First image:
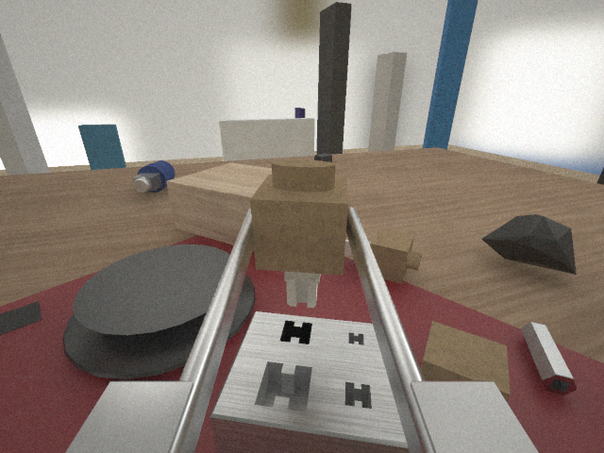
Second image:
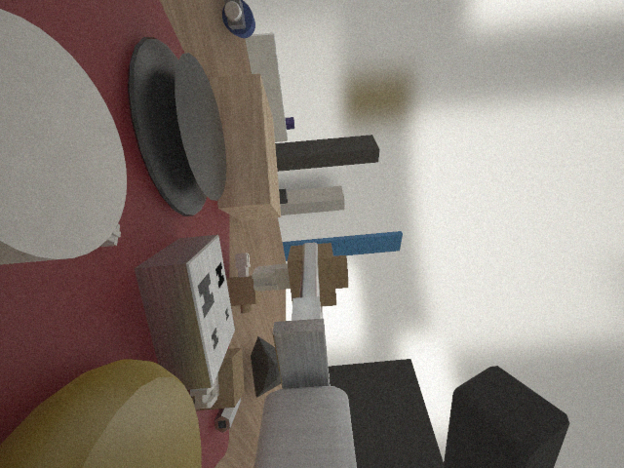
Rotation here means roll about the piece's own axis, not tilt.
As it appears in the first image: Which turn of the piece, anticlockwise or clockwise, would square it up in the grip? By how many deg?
6.7° anticlockwise
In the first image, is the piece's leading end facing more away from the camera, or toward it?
away
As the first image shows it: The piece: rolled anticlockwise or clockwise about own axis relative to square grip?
clockwise
